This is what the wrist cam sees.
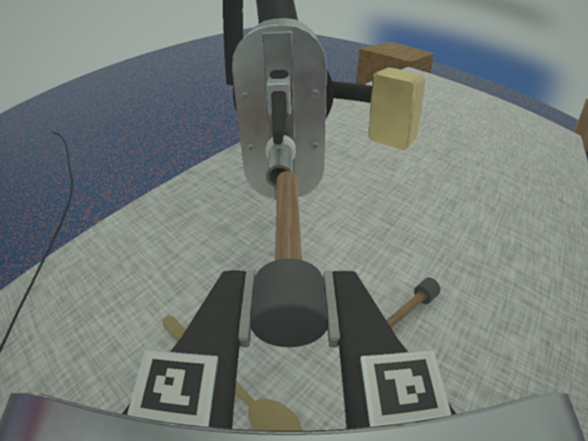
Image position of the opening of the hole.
(279, 176)
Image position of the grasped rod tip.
(287, 179)
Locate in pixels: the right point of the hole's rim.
(289, 176)
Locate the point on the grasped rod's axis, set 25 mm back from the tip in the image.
(287, 215)
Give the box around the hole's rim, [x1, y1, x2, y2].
[269, 167, 289, 185]
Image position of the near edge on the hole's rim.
(279, 167)
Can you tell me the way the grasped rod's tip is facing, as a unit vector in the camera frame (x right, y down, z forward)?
[-0.02, -0.61, 0.79]
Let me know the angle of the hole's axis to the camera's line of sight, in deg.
30
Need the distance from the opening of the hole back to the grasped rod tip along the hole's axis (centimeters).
0.7
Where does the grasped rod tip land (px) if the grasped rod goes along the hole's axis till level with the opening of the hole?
(287, 171)
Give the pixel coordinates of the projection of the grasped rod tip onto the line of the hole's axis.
(278, 184)
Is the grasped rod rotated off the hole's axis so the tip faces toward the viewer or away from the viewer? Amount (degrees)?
0 degrees
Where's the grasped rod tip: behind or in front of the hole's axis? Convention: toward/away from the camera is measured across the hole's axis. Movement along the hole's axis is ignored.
In front
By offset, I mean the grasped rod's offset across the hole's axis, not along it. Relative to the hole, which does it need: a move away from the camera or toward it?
away
